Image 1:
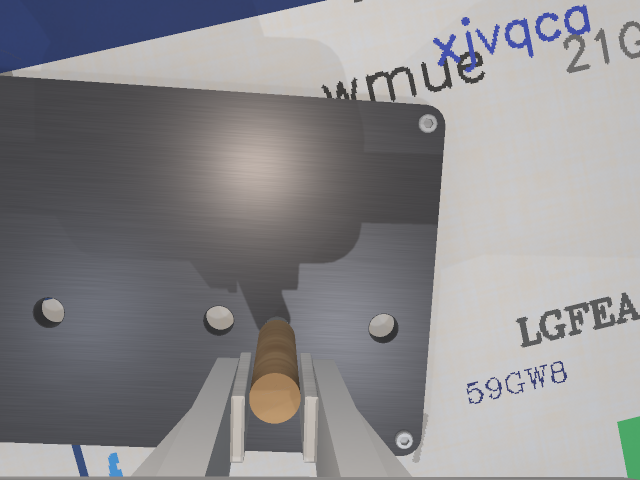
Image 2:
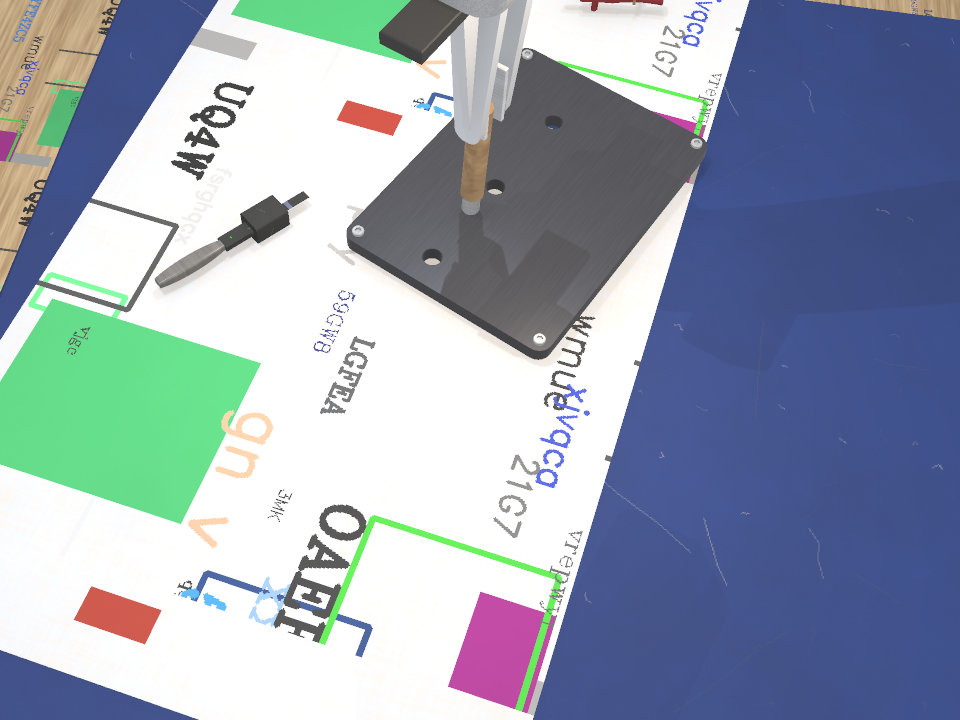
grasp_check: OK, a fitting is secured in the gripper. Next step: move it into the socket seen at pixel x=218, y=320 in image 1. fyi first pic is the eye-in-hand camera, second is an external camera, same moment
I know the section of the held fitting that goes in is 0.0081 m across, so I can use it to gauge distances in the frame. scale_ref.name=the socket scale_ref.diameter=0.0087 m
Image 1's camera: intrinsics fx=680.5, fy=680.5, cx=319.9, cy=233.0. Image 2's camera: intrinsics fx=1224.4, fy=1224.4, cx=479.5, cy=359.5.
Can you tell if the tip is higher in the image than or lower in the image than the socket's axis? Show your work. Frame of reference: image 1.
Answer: Tip at (276, 329), socket at (218, 320)
Gap along the axis ≈ 0.3 mm
Pushed straight in, it lands at (276, 329)
Its miss has a component of 9.7 px down in the image
Scale that way ≈ 3.3 px/mm
Offset = 9.7 / 3.3 = 2.9 mm
=> Lower
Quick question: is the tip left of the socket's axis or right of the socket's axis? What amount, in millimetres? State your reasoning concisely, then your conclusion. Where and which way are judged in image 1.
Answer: Tip at (276, 329), socket at (218, 320)
Gap along the axis ≈ 0.3 mm
Pushed straight in, it lands at (276, 329)
Its miss has a component of 58.1 px right
Scale that way ≈ 3.38 px/mm
Offset = 58.1 / 3.38 = 17.2 mm
=> Right, 17.2 mm
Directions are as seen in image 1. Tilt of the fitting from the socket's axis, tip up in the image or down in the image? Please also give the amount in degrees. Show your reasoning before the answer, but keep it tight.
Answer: Tip at (276, 329)
50 mm back along its center line: (275, 376)
If it were straight, that would be at (275, 382)
The difference has a component of 5.9 px up in the image
At about 4.33 px/mm, that's 5.9 / 4.33 = 1.4 mm
Its tail end leans asin(1.4 / 50) = 2° that way, so its tip points down in the image
=> Down, 2°
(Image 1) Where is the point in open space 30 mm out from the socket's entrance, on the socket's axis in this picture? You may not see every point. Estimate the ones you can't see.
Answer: (208, 346)
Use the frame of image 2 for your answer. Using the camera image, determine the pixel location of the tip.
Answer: (470, 208)
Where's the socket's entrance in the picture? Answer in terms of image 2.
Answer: (495, 186)
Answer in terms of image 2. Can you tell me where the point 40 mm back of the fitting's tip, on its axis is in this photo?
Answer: (476, 149)
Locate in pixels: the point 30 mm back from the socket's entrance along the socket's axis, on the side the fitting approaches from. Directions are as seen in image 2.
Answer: (499, 142)
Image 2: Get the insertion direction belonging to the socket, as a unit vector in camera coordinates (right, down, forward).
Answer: [-0.05, 0.52, 0.85]
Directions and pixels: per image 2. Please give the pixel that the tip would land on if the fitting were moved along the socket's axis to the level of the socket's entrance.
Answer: (470, 208)
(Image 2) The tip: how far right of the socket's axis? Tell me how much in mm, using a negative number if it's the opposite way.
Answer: -10.5
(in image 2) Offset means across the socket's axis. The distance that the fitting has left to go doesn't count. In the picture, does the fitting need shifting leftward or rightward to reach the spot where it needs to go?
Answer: It needs shifting rightward.
